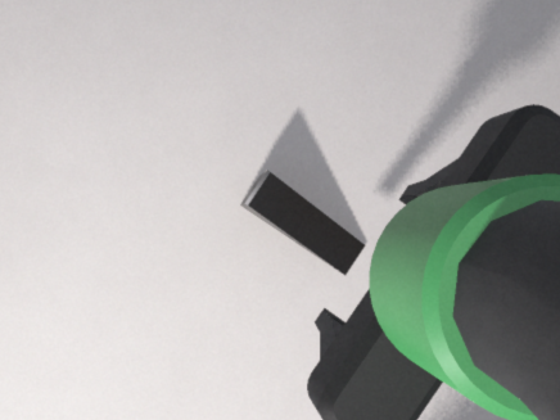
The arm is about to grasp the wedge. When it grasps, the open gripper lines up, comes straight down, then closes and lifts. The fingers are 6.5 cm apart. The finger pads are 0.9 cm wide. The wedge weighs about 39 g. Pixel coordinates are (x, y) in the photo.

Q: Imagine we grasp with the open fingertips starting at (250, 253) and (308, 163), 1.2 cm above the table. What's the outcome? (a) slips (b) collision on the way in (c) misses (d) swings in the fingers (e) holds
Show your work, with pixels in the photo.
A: Way in: clear.
The fingers overlap it by 2.4 cm from their tips.
Width at the pads: 2.2 cm
Once gripped, the pads press on it head-on.
Weight: about 39 g
Center of mass: (290, 214), 0.7 cm horizontally from the middle of where it's gripped
The pads can hold that.
Answer: e
